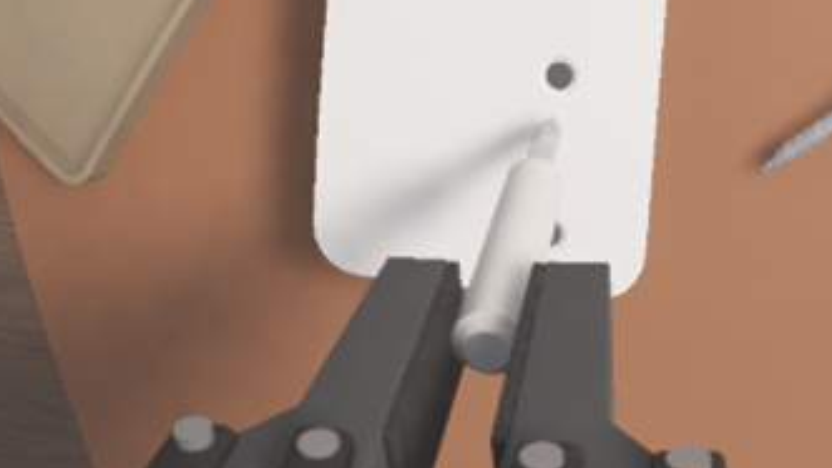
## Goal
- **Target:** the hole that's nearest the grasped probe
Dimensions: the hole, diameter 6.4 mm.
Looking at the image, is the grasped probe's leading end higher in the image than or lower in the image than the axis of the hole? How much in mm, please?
8.8 mm lower
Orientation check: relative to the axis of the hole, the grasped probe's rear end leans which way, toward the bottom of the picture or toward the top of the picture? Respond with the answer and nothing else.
Down
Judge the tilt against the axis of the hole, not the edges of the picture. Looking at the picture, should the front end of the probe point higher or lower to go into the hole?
lower
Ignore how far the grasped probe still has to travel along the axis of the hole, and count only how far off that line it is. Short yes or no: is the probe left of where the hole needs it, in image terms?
Yes
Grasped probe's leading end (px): (553, 117)
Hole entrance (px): (558, 75)
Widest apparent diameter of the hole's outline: 30 px
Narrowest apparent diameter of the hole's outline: 29 px
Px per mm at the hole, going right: 4.6
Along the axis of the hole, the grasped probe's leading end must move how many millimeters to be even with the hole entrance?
Unclear when looking along the axis: roughly 0 to 21 mm. A side view would help.
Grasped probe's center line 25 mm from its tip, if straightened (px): (541, 127)
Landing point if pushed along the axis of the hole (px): (554, 116)
